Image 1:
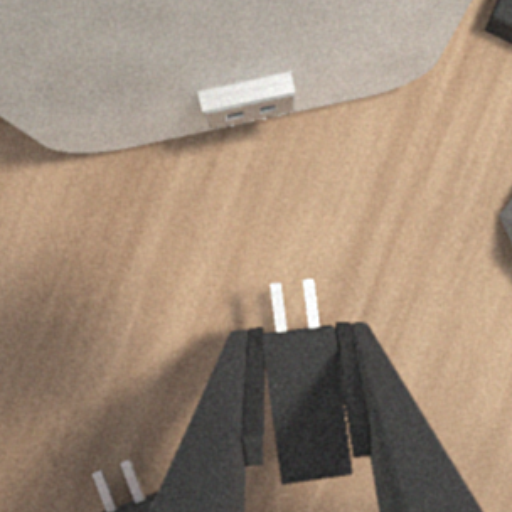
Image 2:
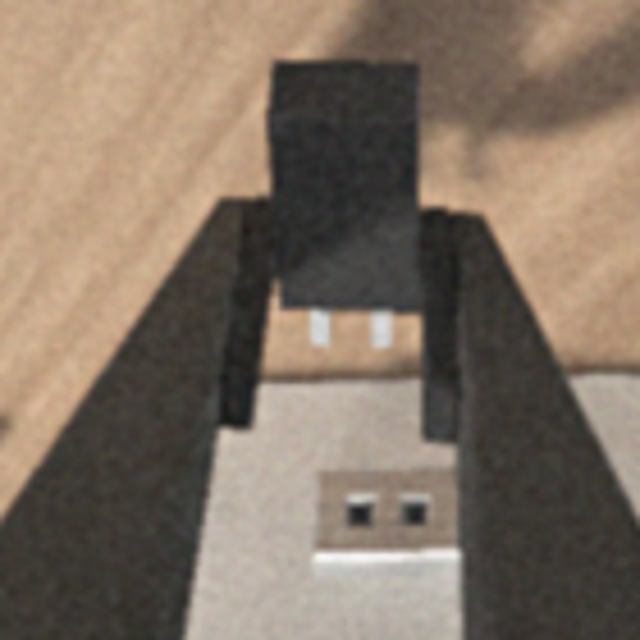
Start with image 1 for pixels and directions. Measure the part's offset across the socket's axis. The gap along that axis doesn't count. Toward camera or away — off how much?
0.7 mm away from the camera.
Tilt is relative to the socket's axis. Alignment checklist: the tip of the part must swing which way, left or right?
left
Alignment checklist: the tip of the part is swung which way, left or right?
right
